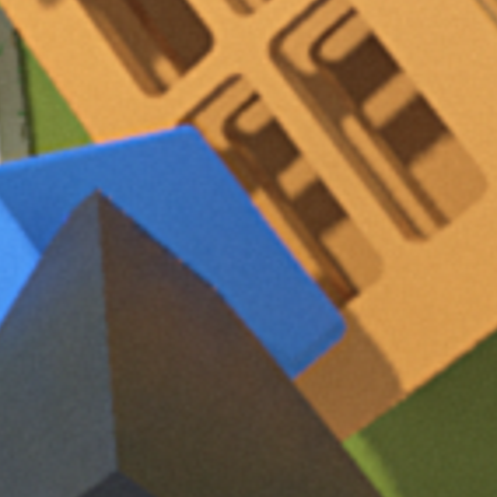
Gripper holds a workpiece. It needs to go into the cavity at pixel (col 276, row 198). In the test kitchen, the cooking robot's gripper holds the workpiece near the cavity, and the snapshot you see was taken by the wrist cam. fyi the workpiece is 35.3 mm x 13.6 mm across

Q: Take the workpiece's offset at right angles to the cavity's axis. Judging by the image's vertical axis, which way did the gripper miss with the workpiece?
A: Down

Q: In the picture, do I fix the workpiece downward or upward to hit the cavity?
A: Fix it upward in the picture.

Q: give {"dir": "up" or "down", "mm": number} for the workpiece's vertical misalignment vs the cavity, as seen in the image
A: {"dir": "down", "mm": 6.1}

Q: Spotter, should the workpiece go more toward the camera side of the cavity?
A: Yes

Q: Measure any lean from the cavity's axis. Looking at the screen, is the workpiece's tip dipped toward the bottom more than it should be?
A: No

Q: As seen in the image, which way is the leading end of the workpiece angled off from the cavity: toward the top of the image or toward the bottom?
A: top

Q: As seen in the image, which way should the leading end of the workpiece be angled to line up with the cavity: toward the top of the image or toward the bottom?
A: bottom
